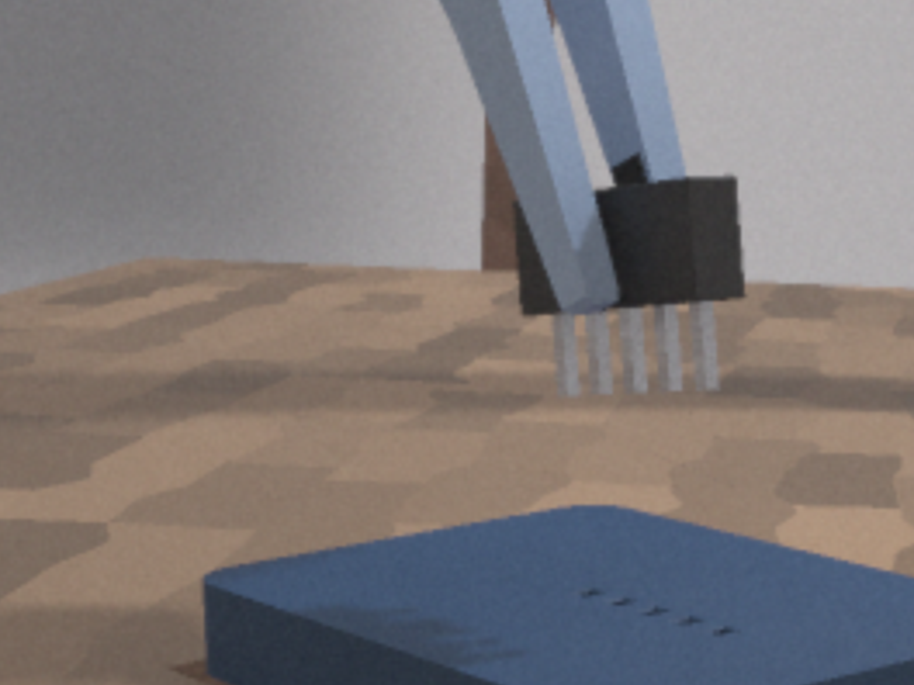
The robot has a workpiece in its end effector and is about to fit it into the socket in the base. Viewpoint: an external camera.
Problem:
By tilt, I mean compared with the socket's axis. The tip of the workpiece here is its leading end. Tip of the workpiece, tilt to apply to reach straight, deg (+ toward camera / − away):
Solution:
-8.1°

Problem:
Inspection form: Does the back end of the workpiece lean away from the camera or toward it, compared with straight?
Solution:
The back end leans 8.1° away from the camera.

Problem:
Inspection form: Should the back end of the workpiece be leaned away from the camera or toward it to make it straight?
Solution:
The back end should be leaned 8.1° toward the camera.

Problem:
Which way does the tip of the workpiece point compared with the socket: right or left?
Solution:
Right

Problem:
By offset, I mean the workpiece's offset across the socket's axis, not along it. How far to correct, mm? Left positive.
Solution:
-1.5 mm
